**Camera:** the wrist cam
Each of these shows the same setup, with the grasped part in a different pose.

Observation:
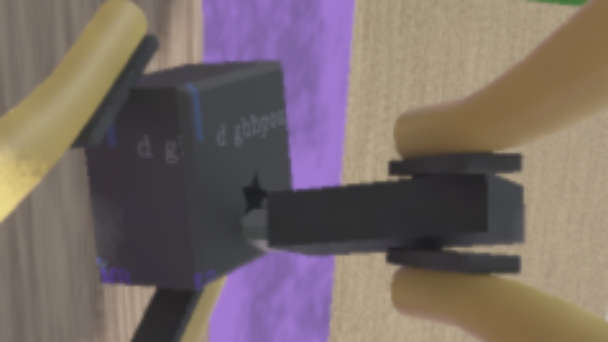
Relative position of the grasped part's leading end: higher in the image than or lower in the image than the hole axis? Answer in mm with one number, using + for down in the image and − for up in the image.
4.0
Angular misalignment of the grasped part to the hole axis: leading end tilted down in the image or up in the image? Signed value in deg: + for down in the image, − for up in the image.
6
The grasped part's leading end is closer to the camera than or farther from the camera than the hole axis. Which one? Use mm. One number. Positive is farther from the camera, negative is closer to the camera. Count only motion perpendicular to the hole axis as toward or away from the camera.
-2.2
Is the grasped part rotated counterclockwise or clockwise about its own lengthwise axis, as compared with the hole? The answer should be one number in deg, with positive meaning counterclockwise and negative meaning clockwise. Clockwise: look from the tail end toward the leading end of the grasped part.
-21

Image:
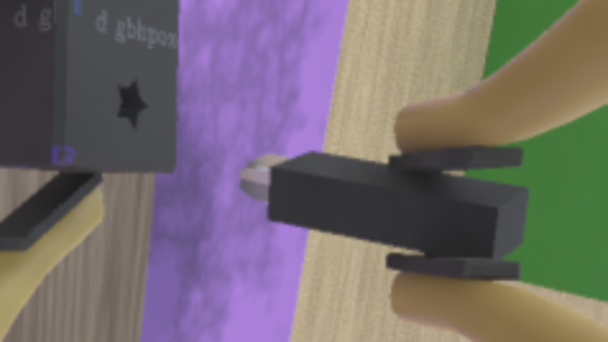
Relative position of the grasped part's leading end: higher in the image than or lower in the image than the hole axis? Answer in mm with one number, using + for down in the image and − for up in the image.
9.6
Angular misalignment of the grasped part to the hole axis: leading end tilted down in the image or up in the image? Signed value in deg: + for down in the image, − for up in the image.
-9
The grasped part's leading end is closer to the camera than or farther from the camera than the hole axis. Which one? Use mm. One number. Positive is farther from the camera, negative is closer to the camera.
7.6
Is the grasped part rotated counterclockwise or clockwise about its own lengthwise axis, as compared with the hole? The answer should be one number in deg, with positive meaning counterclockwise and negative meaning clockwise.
13

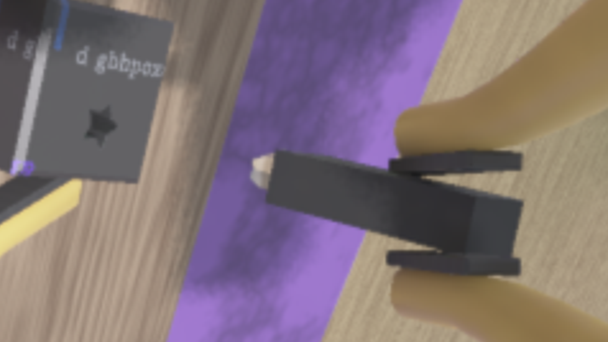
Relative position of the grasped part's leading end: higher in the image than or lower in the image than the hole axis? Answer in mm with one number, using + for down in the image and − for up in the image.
-1.0
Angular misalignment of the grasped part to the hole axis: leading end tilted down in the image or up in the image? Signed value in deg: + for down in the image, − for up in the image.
3
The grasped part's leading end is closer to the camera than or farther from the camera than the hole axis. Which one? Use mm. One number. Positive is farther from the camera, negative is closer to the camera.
1.2
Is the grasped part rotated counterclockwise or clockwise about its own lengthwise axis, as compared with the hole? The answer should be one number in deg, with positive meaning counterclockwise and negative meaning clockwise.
0

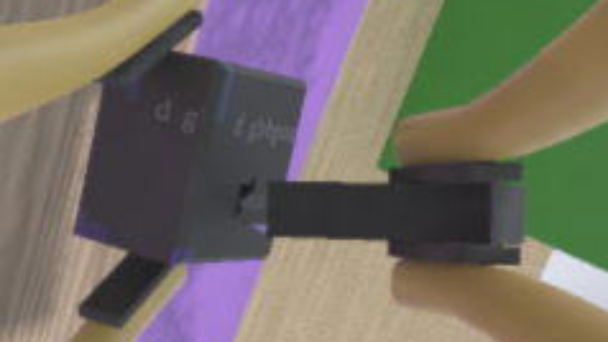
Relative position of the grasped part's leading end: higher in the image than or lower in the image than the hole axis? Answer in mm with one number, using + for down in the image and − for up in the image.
1.1
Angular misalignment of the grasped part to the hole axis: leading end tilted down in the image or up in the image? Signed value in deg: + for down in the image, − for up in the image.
12
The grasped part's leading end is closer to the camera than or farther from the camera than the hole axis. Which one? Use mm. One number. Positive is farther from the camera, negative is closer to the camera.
-0.6
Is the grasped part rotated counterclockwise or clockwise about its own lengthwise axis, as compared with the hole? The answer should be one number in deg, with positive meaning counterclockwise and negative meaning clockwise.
0

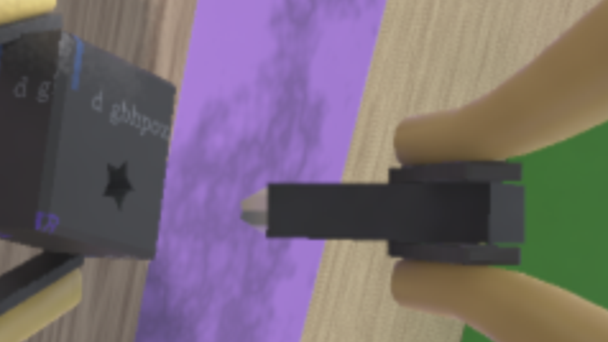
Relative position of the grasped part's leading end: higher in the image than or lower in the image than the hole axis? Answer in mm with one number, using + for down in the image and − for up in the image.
3.2
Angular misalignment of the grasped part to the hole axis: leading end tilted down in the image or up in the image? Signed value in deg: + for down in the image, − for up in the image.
0
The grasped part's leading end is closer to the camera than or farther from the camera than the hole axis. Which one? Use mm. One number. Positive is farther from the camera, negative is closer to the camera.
6.7
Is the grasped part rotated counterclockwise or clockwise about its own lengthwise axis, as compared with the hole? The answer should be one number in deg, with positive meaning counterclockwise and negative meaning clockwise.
10

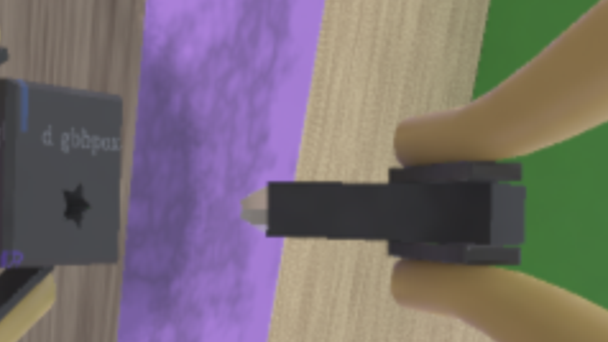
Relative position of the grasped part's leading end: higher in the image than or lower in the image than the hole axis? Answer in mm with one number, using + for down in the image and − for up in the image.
0.0
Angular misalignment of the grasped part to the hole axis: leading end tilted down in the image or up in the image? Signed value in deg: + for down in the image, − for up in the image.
0
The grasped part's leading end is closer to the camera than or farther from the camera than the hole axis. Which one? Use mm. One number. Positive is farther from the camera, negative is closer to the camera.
0.0
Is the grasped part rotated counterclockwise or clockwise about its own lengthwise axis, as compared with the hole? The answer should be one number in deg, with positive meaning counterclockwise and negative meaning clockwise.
0

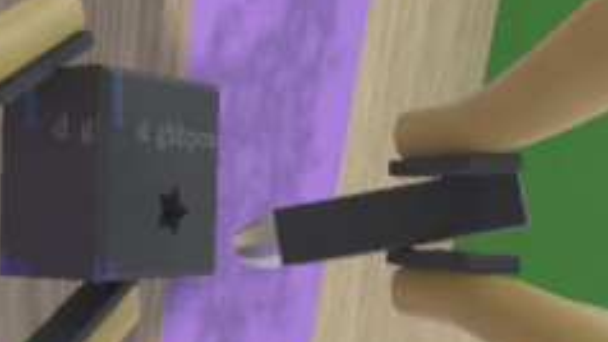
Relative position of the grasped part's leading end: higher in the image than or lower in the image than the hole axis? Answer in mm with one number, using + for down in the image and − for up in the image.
4.3
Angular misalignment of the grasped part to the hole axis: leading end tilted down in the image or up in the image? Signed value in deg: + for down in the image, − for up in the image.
12
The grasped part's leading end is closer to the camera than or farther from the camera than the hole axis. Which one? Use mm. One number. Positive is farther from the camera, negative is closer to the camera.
3.7
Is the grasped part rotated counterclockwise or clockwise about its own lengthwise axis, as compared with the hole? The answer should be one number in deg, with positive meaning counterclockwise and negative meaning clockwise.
0
